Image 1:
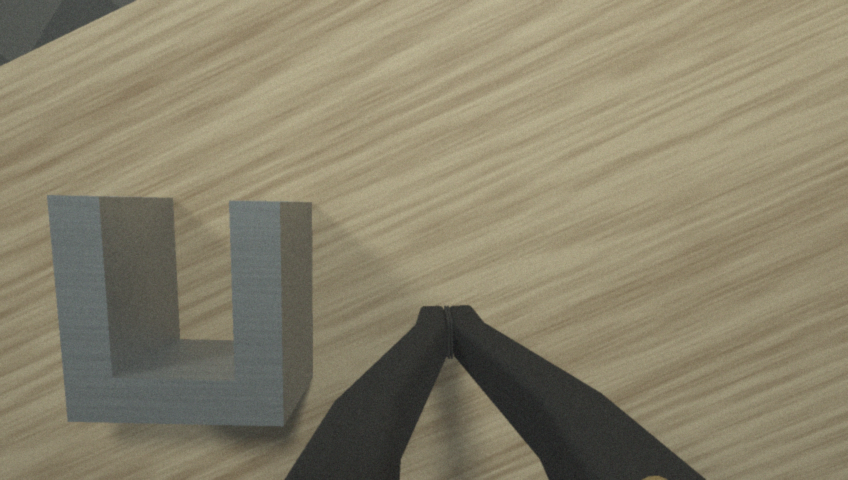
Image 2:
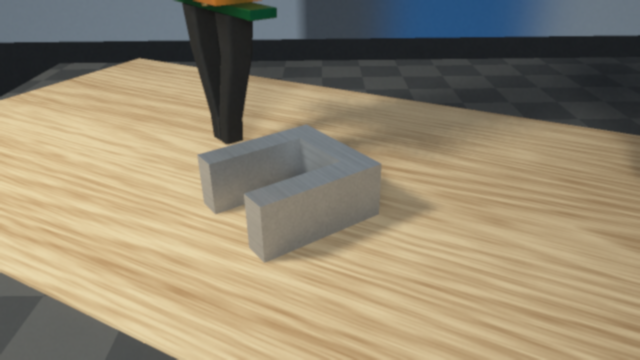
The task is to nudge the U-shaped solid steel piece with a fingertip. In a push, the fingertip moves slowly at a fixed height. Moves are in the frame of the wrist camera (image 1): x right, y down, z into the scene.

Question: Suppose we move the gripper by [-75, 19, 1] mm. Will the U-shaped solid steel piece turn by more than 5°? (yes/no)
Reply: yes

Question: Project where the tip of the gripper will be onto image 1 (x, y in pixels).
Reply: [264, 368]

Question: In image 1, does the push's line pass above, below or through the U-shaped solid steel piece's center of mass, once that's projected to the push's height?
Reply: Below it

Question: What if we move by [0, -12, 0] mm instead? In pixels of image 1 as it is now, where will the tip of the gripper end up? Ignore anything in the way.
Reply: [446, 293]

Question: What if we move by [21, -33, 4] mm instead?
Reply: [494, 241]
